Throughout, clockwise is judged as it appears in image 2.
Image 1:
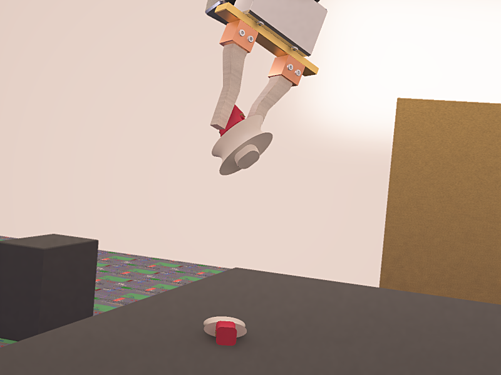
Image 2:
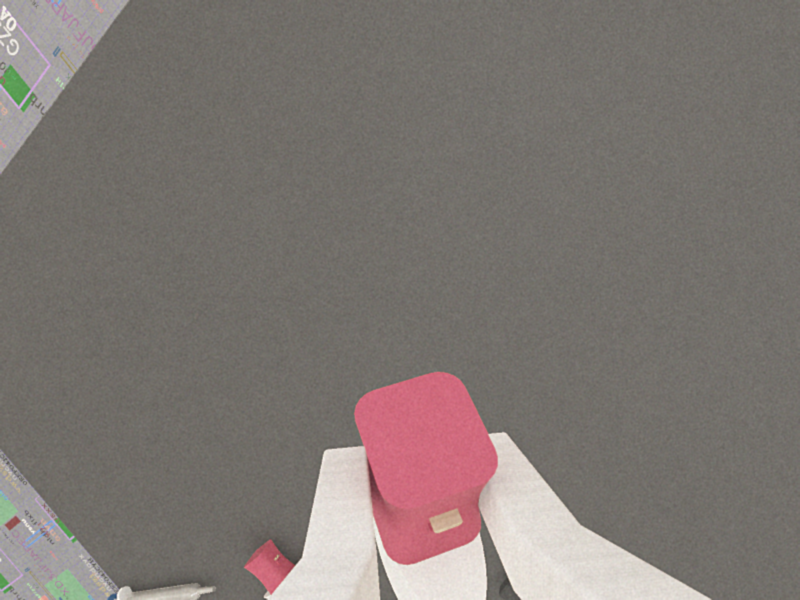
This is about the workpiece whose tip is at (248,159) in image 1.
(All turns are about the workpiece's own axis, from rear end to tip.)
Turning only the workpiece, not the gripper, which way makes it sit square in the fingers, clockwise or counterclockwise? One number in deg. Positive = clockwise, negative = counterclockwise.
13
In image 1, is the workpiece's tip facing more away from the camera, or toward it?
toward
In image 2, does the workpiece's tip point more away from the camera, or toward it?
away
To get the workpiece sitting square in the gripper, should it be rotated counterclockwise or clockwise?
clockwise
